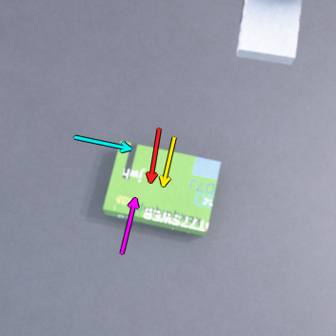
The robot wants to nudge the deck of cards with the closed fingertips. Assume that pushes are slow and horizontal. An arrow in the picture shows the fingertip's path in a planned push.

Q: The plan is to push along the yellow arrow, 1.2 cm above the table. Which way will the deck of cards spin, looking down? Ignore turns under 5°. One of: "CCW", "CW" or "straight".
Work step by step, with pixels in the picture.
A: The push goes from (174, 138) to (163, 185).
In the picture, it goes mostly down.
The center of mass is at (162, 188).
The push's line passes through the center of mass.
Pushing down, through the center of mass, slides it with almost no turn.
Answer: straight
